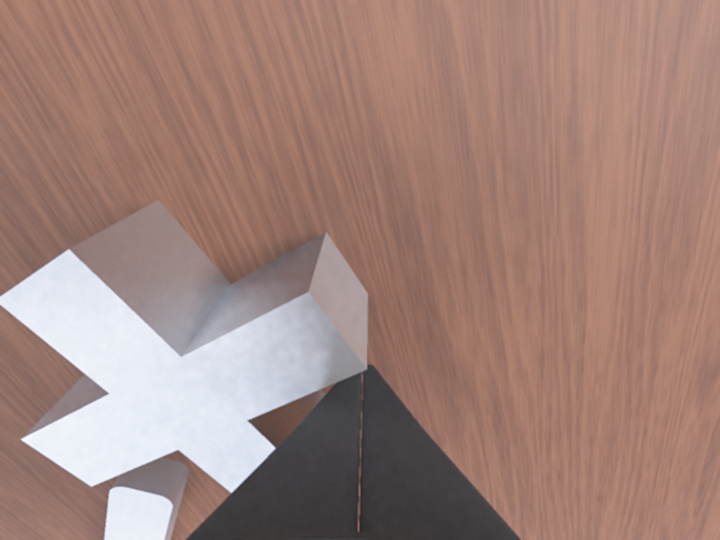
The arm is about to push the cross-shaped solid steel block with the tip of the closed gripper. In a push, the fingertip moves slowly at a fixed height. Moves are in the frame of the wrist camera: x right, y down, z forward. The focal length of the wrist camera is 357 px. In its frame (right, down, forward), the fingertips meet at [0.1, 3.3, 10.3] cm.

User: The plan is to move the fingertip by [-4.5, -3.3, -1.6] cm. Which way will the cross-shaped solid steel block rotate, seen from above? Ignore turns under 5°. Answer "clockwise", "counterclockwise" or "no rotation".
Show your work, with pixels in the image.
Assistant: The push goes from [362, 383] to [178, 270].
In the image, it goes mostly left.
The center of mass is at [206, 361]. Projected to the push's height, it's at [209, 355].
The push's line passes above the center of mass.
Pushing left, above the center of mass, turns it counterclockwise.
Answer: counterclockwise

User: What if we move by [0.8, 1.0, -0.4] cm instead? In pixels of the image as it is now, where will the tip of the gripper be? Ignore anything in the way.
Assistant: [392, 423]

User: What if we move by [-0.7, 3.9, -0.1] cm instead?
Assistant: [338, 518]
